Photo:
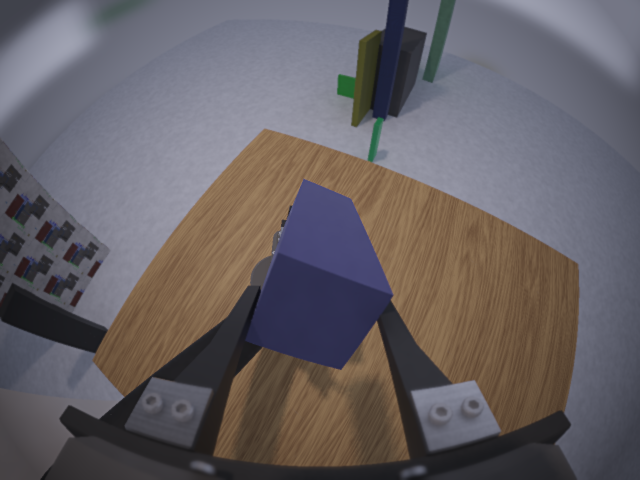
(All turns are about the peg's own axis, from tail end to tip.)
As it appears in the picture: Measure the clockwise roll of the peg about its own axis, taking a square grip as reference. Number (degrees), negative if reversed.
23

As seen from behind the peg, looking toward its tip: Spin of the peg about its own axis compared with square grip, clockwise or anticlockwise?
clockwise

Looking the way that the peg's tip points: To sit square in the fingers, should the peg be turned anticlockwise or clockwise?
anticlockwise
